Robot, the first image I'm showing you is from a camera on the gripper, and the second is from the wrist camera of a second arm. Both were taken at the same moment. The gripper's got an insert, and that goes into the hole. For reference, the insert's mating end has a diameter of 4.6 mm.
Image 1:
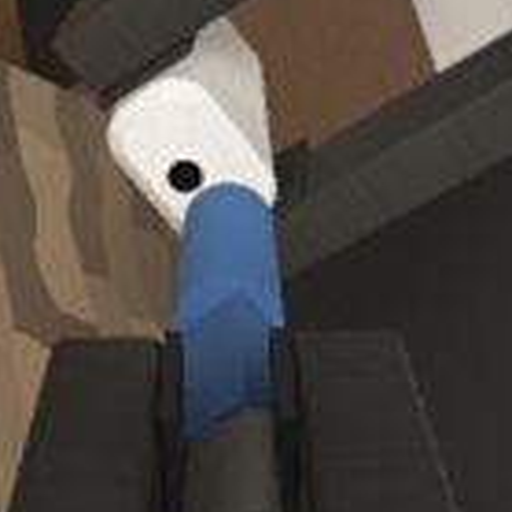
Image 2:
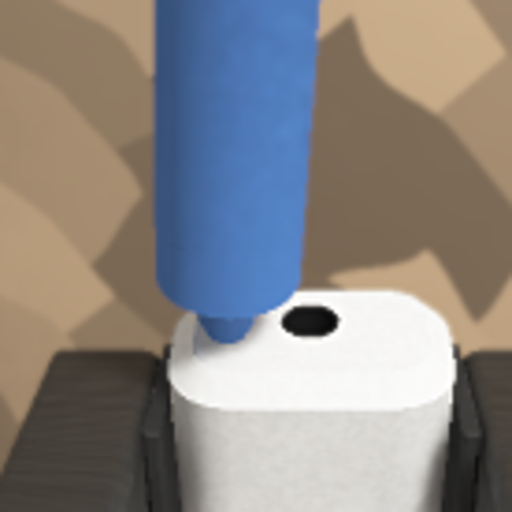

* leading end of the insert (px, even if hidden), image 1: [228, 208]
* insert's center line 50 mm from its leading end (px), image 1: [229, 400]
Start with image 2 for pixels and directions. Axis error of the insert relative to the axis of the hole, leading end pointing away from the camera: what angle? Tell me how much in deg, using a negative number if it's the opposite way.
+2
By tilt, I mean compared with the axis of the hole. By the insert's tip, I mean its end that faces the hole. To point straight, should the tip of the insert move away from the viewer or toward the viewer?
toward
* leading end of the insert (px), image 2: [226, 331]
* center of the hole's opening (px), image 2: [310, 321]
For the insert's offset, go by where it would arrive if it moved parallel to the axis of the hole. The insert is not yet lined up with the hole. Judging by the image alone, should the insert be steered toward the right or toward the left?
Toward the right
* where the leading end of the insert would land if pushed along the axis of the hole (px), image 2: [226, 334]
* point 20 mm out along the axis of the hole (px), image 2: [310, 106]
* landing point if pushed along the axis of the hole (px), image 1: [228, 207]
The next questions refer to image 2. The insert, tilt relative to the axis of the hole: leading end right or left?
left
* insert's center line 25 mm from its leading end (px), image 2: [235, 57]
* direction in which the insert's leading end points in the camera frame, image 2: [-0.07, 0.85, 0.52]
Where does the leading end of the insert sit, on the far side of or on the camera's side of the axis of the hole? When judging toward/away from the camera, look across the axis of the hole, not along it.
camera's side
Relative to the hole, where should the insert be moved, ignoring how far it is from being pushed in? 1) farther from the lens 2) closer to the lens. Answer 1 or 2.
1
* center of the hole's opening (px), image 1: [185, 176]
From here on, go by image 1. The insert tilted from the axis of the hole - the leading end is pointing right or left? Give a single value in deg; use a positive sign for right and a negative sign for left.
+1
